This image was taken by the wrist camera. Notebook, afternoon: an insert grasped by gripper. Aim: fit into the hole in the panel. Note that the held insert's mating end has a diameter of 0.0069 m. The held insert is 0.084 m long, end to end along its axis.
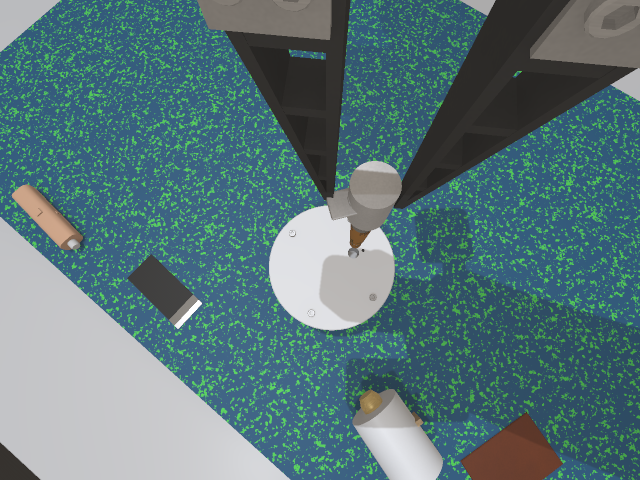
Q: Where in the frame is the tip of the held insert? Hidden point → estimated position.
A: (355, 242)

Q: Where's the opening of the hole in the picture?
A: (353, 252)

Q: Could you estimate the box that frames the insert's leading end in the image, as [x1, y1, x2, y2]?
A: [349, 237, 361, 248]

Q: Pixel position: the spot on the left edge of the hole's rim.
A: (347, 252)

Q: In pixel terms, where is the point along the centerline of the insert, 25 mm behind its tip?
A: (359, 231)

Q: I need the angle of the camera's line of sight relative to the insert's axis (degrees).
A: 15

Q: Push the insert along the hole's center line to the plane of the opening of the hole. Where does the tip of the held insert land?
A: (352, 249)

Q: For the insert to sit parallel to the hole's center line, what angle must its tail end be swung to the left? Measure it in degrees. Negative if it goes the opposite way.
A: -1

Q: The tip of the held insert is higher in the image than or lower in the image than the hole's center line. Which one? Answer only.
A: higher

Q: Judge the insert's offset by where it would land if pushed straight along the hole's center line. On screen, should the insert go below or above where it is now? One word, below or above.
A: below

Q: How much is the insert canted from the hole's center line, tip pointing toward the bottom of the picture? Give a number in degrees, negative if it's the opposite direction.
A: +1

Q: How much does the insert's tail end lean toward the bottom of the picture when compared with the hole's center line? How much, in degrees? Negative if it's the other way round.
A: -1
